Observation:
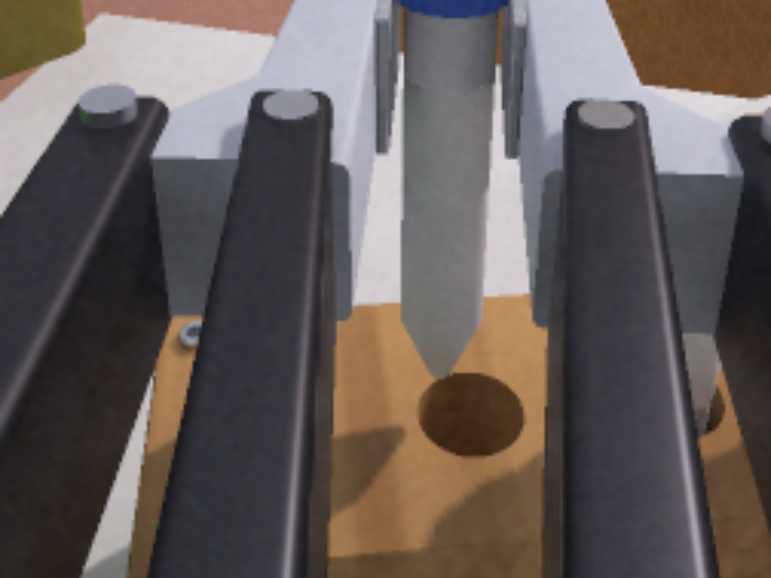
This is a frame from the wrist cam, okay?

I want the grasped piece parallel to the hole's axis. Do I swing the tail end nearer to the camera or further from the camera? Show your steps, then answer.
If it were straight, the grasped piece would be seen about 45° from end-on
It's seen about 48° from end-on
Its tail end leans 48 - 45 = 3° further from the camera, so its tip points nearer to the camera
Answer: Nearer

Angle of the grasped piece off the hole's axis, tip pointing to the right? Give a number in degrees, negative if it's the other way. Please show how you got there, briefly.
Tip at (439, 371)
50 mm back along its center line: (450, 40)
If it were straight, that would be at (459, 51)
The difference has a component of 9.9 px to the left
At about 8.53 px/mm, that's 9.9 / 8.53 = 1.2 mm
Its tail end leans asin(1.2 / 50) = 1° that way, so its tip points to the right
Answer: 1

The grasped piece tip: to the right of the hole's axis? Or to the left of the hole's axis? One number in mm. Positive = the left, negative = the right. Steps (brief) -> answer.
Tip at (439, 371), hole at (471, 412)
Gap along the axis ≈ 6.7 mm
Pushed straight in, it lands at (437, 407)
Its miss has a component of 34.3 px to the left
Scale that way ≈ 7.17 px/mm
Offset = 34.3 / 7.17 = 4.8 mm
Answer: 4.8
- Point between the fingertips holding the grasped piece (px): (451, 10)
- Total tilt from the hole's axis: 3°
